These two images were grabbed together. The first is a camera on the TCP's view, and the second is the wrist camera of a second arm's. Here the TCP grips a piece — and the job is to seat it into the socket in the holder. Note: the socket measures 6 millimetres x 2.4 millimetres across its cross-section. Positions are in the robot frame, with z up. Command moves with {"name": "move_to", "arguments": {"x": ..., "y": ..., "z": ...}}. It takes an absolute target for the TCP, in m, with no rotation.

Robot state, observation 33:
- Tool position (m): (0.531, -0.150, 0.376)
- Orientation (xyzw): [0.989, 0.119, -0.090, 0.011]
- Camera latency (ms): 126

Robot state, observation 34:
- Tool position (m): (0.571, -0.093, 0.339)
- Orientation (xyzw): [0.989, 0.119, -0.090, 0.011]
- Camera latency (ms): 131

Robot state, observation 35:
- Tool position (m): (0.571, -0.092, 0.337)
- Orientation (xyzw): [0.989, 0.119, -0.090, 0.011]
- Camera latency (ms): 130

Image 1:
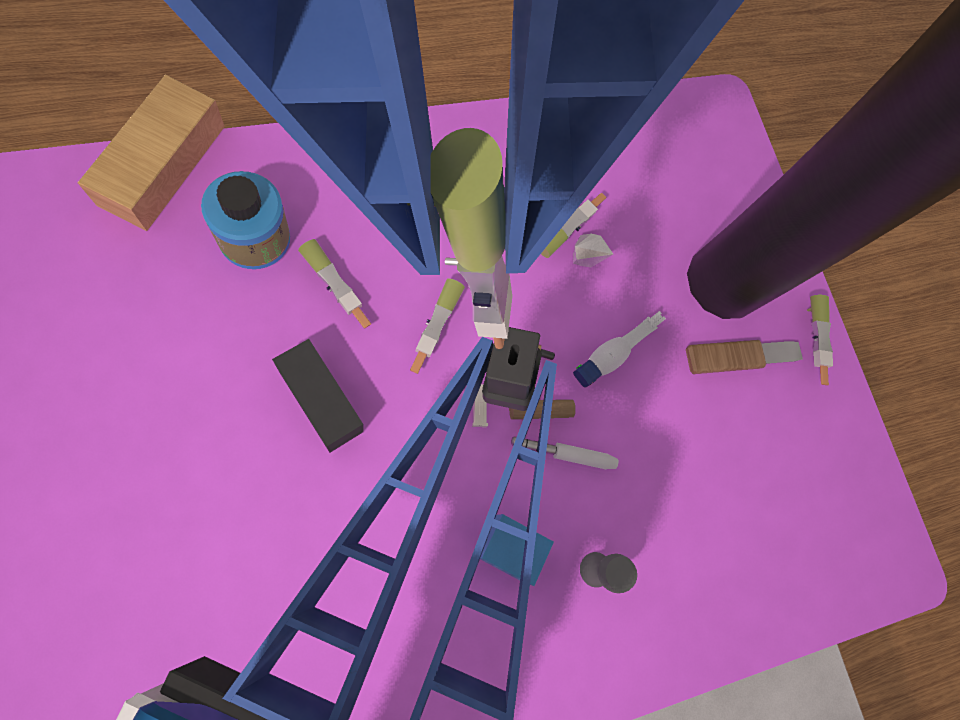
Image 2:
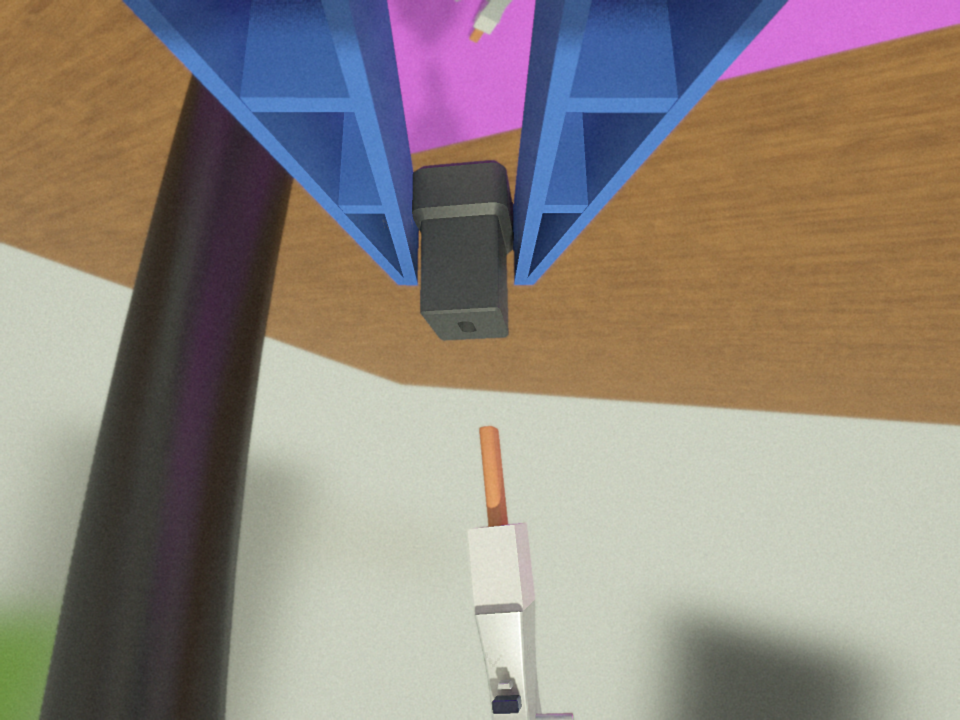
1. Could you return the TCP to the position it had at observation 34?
{"name": "move_to", "arguments": {"x": 0.571, "y": -0.093, "z": 0.339}}
